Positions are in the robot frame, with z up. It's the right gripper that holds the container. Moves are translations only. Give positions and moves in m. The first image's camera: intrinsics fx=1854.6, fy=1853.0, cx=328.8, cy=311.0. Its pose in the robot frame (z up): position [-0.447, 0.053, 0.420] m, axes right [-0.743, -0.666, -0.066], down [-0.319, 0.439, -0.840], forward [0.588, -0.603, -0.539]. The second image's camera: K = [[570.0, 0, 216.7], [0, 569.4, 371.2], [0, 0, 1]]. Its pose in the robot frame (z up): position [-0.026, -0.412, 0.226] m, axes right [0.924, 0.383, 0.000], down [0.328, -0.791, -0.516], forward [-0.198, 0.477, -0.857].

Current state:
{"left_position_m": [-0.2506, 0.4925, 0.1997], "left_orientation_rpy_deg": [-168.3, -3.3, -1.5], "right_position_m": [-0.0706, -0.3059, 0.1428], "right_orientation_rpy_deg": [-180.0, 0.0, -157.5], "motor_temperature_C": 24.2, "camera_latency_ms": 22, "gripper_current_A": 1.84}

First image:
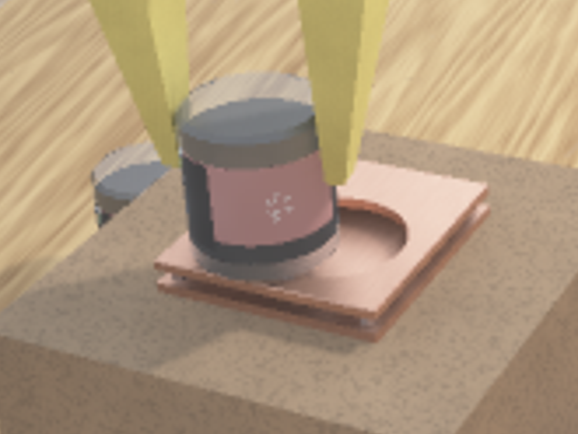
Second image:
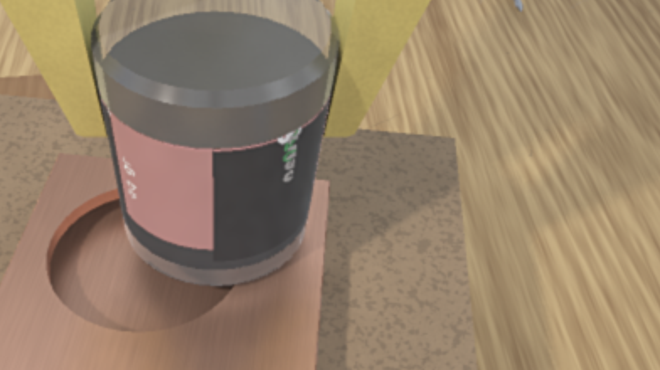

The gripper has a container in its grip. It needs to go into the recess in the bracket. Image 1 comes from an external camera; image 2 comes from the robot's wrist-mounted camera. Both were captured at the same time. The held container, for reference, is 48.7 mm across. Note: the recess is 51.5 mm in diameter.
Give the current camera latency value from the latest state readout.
22 ms
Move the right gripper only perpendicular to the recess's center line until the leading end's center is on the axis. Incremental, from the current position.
[-0.0127, -0.0172, 0.0000]
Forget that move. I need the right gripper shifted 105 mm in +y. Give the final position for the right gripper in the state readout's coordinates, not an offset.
[-0.0706, -0.2009, 0.1428]
